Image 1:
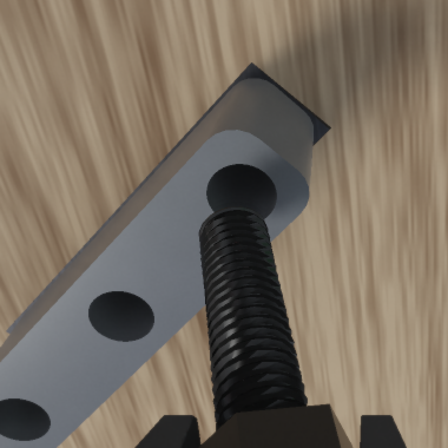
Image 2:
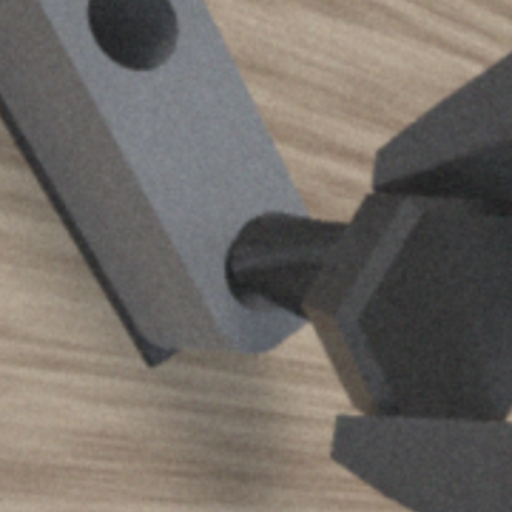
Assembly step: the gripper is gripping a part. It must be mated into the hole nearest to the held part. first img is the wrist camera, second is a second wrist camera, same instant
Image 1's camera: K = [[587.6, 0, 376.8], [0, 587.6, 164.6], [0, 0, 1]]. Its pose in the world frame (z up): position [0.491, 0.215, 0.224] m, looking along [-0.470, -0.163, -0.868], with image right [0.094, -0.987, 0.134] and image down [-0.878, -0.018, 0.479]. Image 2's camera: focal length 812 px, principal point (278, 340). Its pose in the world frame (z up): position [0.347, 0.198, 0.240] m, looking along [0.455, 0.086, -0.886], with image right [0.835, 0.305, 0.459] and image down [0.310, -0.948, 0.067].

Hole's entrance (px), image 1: (241, 195)
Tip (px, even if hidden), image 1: (233, 230)
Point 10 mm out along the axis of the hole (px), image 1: (236, 215)
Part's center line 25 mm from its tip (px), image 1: (246, 310)
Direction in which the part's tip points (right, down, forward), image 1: [-0.29, -0.56, 0.77]
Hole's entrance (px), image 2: (263, 269)
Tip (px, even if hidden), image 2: (271, 254)
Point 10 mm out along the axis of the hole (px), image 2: (290, 266)
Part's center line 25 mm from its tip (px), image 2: (320, 271)
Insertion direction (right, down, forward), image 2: [-0.53, -0.02, 0.85]
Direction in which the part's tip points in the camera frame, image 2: [-0.31, -0.20, 0.93]
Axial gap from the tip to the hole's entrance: 9.5 mm
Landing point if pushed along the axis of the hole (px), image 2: (245, 258)
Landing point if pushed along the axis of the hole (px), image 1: (239, 210)
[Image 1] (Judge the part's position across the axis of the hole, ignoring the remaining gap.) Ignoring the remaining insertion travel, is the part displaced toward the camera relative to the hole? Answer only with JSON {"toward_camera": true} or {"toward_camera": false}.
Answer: {"toward_camera": false}
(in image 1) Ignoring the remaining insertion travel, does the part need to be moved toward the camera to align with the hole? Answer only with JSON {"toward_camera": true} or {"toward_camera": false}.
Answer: {"toward_camera": true}
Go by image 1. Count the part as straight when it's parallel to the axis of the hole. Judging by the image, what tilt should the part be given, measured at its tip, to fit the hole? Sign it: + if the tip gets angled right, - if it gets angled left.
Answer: 16°
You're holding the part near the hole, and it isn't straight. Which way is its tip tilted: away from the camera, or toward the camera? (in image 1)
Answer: toward
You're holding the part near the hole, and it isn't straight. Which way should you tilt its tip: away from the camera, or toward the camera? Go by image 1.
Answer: away
